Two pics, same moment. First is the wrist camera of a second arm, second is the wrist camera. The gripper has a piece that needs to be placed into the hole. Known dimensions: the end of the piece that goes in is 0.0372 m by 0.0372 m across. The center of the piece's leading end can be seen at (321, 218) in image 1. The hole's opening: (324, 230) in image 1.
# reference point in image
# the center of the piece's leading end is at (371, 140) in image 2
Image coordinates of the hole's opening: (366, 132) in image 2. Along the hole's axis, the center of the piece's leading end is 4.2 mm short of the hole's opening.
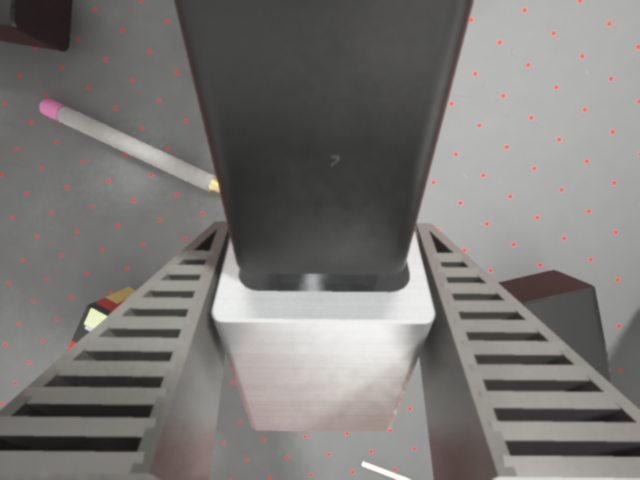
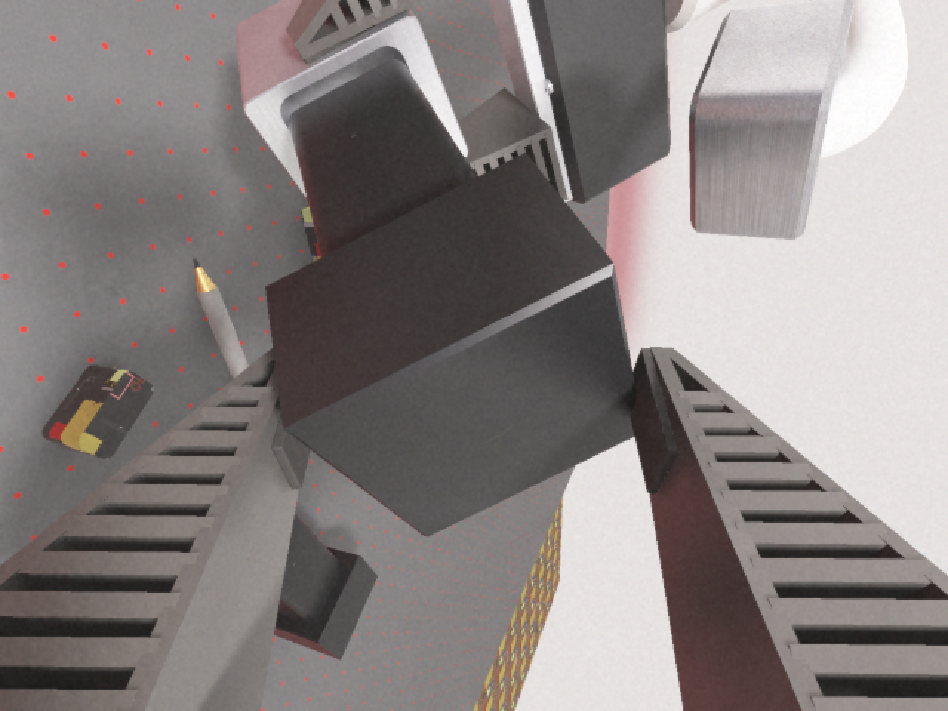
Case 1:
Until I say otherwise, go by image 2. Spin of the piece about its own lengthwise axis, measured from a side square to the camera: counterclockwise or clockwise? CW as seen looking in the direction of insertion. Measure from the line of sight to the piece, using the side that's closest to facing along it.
counterclockwise
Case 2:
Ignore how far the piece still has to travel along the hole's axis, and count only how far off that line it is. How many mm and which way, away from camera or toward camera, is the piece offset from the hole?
0.8 mm away from the camera.
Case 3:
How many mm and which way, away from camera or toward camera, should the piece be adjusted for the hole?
0.8 mm toward the camera.
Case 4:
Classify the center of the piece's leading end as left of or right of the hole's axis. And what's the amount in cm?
0.04 cm right
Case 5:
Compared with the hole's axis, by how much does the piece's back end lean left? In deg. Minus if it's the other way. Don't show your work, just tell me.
-1
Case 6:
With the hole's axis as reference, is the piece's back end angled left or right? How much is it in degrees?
1° right
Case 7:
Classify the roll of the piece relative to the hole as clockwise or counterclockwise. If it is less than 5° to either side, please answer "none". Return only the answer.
none
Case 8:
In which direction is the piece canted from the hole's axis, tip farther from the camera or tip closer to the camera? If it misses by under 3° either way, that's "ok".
ok
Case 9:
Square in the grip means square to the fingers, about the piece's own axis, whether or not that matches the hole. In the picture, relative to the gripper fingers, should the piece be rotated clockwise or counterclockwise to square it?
It should be rotated clockwise.
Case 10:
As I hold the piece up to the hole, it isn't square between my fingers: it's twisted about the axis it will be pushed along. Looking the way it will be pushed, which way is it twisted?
Counterclockwise
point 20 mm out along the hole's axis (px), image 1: (325, 163)
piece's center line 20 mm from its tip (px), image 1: (322, 147)
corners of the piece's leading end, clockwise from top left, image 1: (259, 176), (383, 177), (402, 274), (239, 272)
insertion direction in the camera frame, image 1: [-0.01, 0.71, 0.71]
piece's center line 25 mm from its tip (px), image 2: (389, 182)
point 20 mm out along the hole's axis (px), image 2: (379, 164)
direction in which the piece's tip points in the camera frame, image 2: [-0.32, -0.71, 0.63]
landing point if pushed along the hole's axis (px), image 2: (368, 134)
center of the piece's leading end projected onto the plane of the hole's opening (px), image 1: (321, 230)
